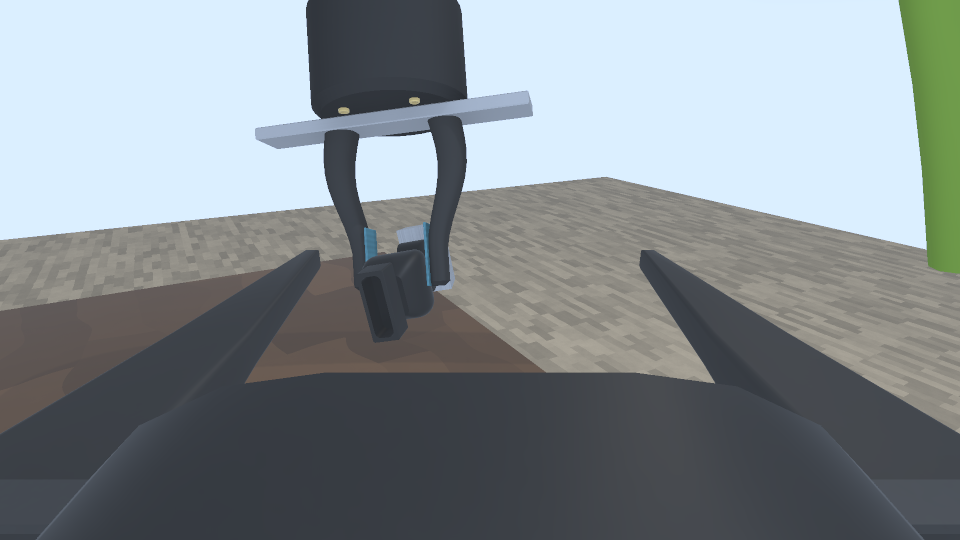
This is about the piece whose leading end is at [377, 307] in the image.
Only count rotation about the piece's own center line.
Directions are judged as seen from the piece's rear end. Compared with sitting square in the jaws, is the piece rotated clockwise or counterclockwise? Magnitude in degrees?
clockwise, 4 degrees
